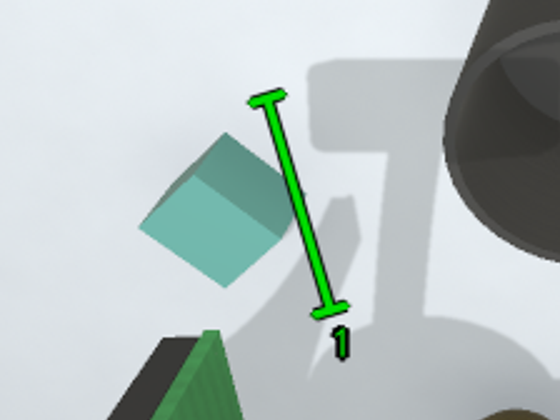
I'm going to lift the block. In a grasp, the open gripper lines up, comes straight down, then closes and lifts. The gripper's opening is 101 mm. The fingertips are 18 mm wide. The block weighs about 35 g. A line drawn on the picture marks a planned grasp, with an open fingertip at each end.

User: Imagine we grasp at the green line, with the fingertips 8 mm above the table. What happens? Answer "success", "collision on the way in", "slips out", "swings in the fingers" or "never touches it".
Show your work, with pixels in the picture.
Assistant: Open fingertips: [267, 98] and [330, 310]
Way in: clear.
The fingers overlap it by 21 mm from their tips.
They meet a corner or a slope.
That's too steep for friction to hold.
Answer: slips out
